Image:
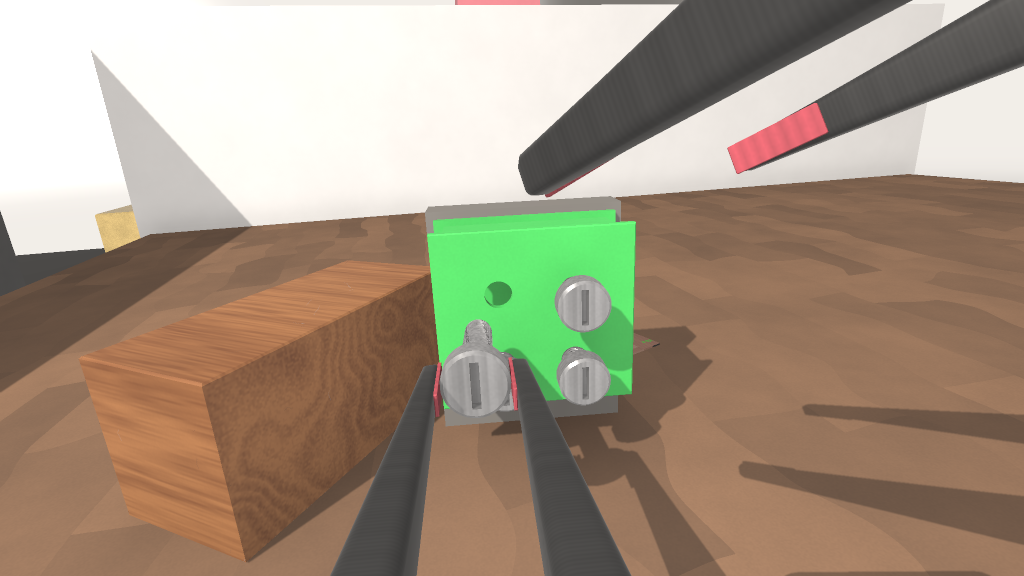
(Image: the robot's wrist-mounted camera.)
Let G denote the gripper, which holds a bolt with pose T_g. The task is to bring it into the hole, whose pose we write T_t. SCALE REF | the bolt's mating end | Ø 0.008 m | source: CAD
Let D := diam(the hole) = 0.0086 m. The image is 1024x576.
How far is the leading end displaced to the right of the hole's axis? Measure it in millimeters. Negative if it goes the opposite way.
-7
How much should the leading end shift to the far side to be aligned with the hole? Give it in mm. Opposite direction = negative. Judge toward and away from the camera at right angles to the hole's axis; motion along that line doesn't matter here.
-7
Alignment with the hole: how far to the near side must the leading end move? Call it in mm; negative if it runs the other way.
7
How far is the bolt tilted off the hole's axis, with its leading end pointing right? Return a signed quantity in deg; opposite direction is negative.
1
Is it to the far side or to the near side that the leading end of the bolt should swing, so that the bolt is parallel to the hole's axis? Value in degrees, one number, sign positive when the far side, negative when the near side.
-6
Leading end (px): [478, 332]
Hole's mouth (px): [498, 294]
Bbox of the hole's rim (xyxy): [484, 281, 512, 308]
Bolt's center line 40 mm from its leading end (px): [475, 385]
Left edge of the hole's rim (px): [484, 296]
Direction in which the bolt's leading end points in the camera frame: [-0.05, -0.20, 0.98]
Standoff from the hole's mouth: 11 mm
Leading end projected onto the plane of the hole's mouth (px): [477, 318]
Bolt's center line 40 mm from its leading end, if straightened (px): [480, 402]
